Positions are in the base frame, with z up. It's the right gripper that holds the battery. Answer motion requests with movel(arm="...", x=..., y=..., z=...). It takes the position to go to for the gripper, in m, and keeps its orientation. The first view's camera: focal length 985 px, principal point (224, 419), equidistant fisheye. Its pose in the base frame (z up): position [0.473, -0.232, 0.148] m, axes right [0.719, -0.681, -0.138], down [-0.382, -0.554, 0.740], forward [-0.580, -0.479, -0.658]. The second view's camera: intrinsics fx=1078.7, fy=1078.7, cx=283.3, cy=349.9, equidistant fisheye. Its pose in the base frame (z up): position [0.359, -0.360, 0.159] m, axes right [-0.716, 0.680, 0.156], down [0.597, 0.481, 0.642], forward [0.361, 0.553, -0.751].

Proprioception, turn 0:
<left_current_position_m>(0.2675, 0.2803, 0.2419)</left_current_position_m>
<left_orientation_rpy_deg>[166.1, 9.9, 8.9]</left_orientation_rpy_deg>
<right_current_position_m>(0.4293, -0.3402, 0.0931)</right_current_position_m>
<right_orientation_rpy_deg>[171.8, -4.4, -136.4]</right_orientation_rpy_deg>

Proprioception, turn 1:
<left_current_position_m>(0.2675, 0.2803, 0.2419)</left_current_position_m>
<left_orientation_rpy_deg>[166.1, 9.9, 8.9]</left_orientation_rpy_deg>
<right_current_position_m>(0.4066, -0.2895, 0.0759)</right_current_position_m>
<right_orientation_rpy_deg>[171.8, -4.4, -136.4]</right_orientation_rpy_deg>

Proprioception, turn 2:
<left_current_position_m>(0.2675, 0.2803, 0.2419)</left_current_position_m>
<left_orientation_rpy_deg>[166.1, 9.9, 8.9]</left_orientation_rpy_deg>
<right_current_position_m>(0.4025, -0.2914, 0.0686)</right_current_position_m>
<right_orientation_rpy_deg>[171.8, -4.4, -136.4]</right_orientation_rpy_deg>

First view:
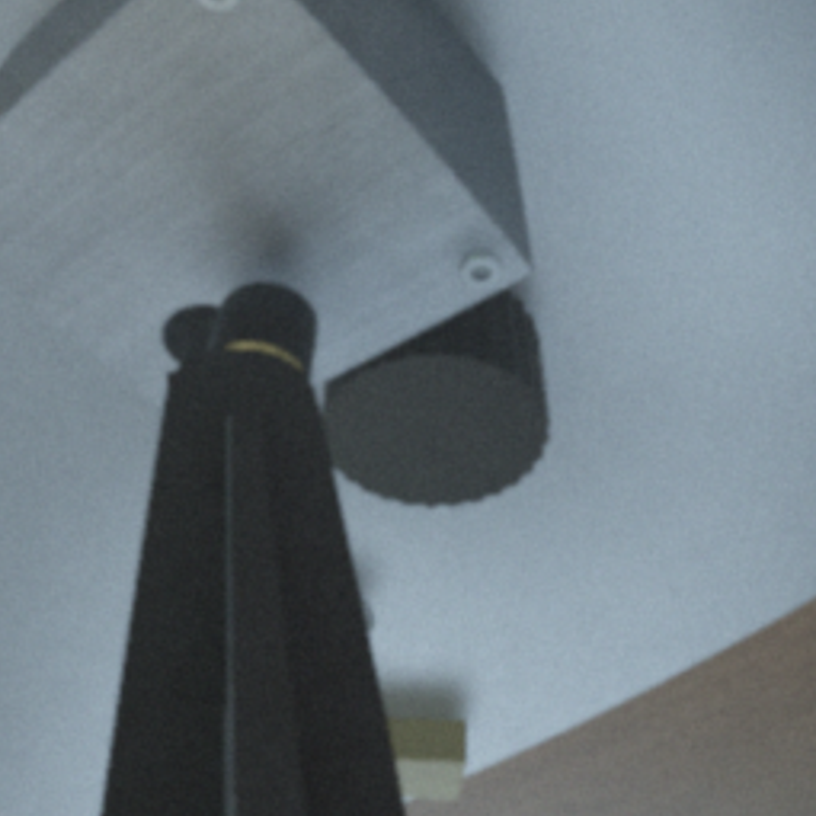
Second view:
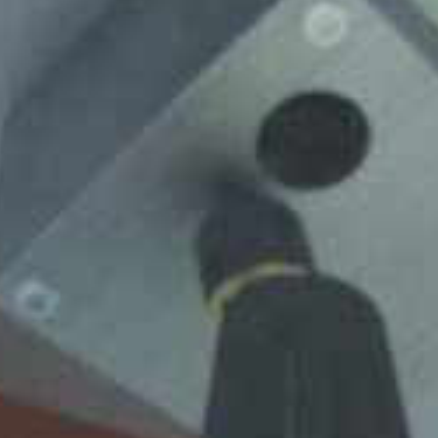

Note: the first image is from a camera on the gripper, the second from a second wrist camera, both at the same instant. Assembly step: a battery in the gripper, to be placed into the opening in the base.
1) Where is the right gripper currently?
(0.4025, -0.2914, 0.0686)
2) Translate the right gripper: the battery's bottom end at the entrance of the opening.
movel(arm="right", x=0.3887, y=-0.2926, z=0.0630)
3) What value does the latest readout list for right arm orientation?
[171.8, -4.4, -136.4]
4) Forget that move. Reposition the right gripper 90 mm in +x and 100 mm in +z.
movel(arm="right", x=0.4925, y=-0.2914, z=0.1686)
